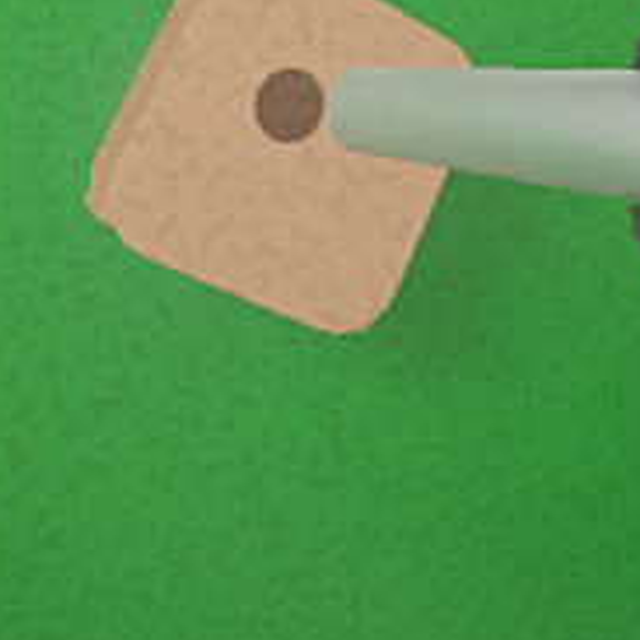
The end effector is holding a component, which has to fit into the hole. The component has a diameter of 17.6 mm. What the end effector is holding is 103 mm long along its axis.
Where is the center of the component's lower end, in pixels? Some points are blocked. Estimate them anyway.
[359, 109]
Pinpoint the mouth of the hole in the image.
[292, 106]
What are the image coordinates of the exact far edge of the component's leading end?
[387, 113]
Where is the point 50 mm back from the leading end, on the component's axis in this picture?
[514, 123]
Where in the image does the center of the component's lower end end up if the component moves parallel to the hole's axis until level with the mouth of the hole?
[293, 101]
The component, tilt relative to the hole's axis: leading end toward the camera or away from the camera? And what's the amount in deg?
Toward, 8.2 deg
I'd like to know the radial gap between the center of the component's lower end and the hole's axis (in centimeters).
0.12 cm
